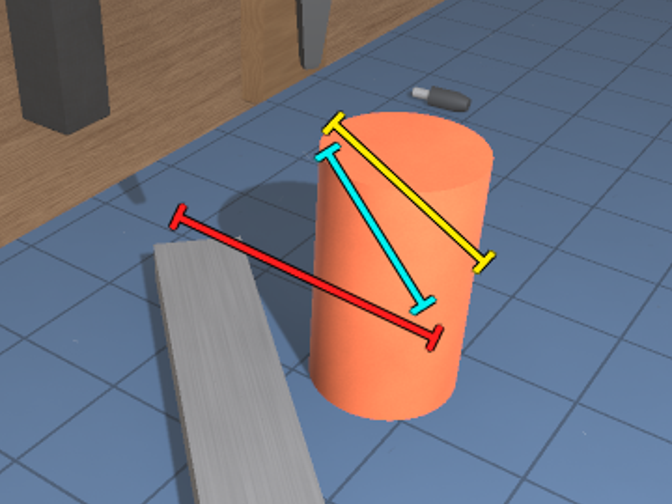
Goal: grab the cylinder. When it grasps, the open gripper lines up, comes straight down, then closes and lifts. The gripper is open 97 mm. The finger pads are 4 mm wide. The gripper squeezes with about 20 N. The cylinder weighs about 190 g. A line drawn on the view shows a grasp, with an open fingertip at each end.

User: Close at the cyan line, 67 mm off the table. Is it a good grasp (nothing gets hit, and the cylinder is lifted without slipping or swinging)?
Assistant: Yes
